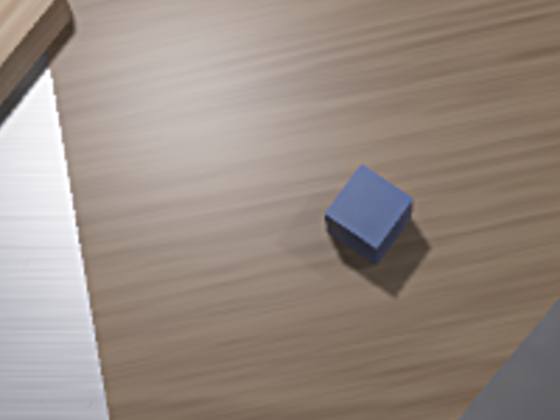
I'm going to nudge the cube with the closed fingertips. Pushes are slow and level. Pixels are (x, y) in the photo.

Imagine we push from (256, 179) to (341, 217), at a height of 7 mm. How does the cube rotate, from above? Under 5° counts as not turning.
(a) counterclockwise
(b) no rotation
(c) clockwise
a
